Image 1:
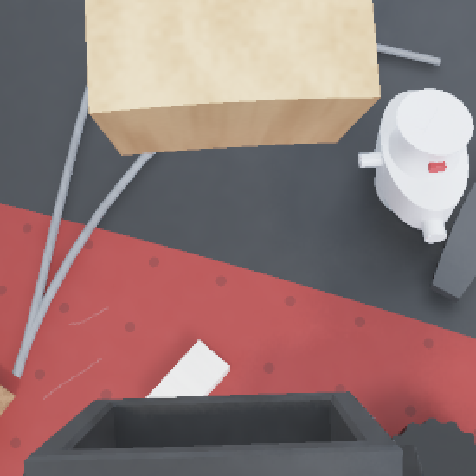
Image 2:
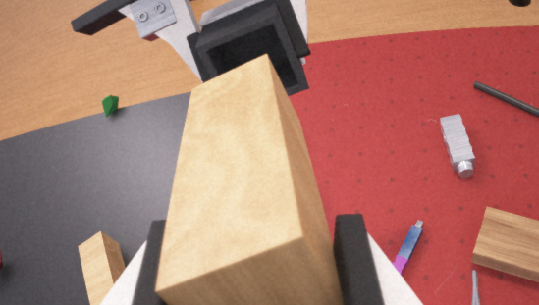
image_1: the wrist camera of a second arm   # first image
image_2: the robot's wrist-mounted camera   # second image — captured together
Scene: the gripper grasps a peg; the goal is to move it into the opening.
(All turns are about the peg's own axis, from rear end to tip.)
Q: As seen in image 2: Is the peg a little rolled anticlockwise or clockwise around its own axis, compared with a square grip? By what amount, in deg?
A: Anticlockwise, 23 degrees
